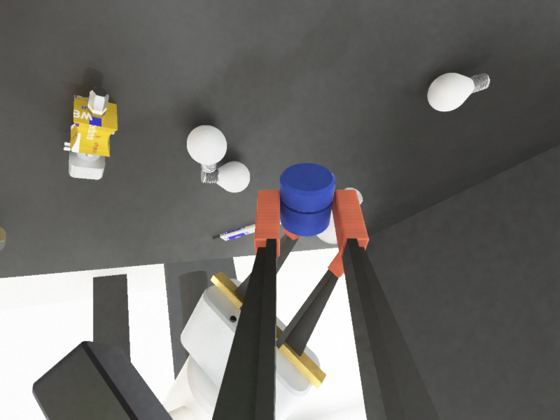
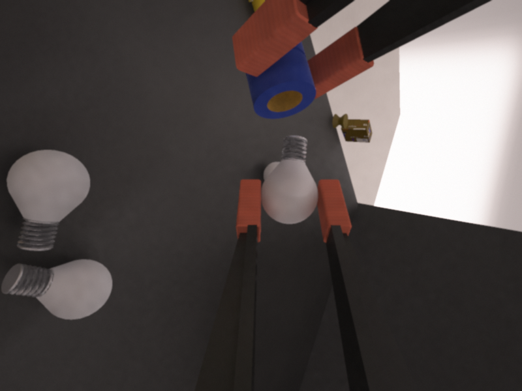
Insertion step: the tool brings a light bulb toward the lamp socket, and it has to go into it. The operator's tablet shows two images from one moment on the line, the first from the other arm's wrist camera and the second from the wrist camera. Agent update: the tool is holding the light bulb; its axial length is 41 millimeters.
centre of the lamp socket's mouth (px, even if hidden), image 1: (304, 218)
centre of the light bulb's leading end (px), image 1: (352, 195)
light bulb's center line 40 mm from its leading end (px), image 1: (327, 231)
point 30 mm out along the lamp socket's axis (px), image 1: (302, 259)
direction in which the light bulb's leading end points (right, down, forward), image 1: [0.22, -0.54, -0.81]
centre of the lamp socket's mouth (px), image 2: (284, 101)
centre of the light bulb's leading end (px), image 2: (295, 139)
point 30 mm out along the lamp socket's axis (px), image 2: (304, 178)
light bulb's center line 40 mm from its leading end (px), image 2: (286, 221)
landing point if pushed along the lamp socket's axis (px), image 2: (294, 136)
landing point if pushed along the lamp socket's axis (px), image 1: (353, 192)

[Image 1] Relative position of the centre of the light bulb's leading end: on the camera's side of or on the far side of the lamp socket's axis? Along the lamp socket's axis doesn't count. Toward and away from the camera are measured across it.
far side

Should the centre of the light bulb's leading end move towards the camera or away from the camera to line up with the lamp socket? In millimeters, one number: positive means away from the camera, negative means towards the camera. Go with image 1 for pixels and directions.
-25.0

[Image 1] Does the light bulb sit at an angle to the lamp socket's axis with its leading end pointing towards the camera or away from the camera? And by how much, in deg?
towards, 13°

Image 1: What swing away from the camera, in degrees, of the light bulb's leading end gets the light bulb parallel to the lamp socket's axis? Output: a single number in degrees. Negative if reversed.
13

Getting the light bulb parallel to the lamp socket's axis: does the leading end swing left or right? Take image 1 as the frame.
left

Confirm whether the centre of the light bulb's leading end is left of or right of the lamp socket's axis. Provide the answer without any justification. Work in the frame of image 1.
right

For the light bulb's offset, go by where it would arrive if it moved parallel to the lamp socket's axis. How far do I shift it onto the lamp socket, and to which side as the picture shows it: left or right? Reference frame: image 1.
21.8 mm to the left

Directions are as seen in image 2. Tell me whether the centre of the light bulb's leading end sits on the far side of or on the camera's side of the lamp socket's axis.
far side
